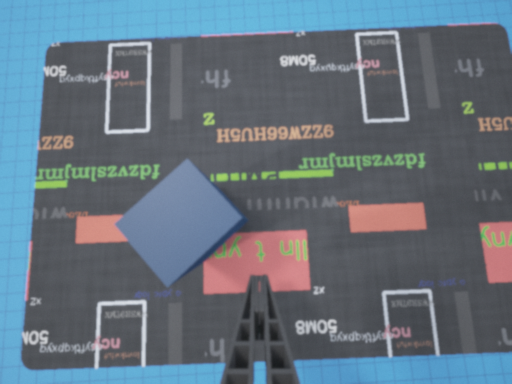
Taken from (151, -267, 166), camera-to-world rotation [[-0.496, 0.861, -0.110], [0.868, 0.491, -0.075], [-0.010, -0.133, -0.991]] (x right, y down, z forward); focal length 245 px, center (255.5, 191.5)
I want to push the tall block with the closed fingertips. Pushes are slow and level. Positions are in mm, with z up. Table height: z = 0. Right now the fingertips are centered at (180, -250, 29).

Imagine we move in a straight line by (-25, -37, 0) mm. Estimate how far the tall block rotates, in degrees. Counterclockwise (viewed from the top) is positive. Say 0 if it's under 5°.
32
